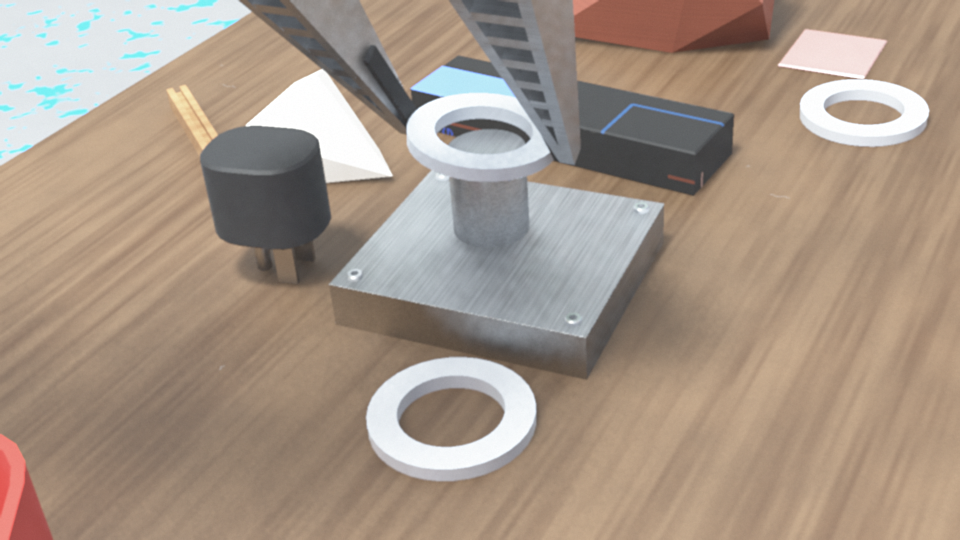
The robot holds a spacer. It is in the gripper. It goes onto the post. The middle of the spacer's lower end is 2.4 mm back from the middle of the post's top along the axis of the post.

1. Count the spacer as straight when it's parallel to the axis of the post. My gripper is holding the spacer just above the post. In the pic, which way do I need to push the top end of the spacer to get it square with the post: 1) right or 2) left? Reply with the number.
2
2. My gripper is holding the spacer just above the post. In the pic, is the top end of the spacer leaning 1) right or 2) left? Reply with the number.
1
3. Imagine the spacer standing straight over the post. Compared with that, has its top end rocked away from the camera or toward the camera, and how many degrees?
Toward the camera, 1.6 degrees.
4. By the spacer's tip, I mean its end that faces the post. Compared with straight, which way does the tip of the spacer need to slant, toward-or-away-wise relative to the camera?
Toward the camera
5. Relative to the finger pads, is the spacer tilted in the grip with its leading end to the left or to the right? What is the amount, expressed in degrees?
6.0° left
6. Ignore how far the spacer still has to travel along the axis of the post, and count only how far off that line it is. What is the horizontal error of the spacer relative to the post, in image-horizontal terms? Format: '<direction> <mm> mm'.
left 1 mm
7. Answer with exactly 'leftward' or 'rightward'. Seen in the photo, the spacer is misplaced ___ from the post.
leftward
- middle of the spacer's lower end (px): (483, 142)
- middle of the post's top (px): (485, 148)
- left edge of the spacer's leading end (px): (407, 141)
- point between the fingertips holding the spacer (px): (487, 140)
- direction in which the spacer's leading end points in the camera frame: [-0.04, 0.81, 0.58]
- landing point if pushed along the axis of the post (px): (483, 149)
